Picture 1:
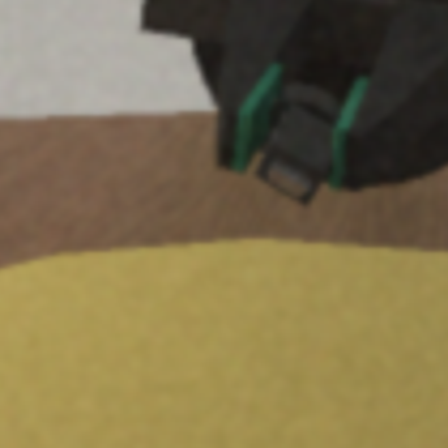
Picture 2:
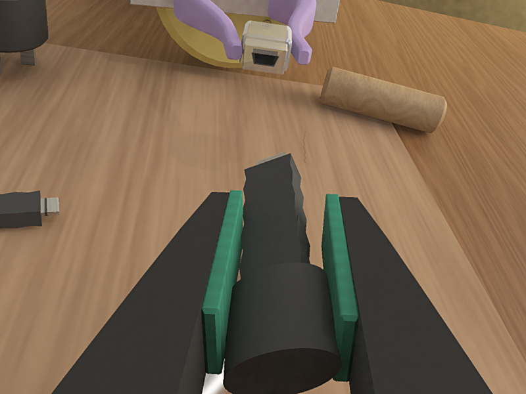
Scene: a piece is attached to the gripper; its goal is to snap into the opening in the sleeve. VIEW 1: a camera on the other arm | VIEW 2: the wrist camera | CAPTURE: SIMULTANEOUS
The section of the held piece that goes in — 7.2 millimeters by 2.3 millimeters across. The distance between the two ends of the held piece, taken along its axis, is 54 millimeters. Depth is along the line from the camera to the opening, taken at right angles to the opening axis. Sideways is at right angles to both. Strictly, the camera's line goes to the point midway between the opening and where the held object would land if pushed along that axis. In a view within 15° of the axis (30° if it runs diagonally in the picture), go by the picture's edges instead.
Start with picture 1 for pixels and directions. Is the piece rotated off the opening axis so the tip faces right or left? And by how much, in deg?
Right, 2°

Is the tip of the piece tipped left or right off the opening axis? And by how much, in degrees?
Right, 2°

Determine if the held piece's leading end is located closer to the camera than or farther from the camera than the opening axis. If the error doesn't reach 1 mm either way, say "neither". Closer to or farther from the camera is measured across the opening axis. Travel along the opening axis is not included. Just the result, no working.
Farther

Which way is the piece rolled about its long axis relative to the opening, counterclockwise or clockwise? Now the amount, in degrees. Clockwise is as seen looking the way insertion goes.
Counterclockwise, 30°
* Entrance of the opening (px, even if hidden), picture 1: x=245, y=315
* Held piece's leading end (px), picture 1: x=286, y=183
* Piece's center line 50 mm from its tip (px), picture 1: x=311, y=117
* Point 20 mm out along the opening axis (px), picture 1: x=271, y=262
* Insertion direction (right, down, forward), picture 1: [-0.20, 0.16, -0.97]
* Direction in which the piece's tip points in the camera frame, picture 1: [-0.16, 0.16, -0.97]
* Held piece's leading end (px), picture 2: x=272, y=160
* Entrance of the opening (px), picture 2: x=264, y=59
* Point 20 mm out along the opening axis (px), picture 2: x=261, y=82
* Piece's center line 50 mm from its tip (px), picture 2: x=280, y=347
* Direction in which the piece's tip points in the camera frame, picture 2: [0.00, -0.57, 0.82]
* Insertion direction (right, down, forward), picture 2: [0.04, -0.56, 0.82]
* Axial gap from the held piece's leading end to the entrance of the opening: 63.1 mm
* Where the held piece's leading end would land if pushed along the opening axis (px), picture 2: x=276, y=64
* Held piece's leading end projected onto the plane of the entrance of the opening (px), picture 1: x=209, y=320
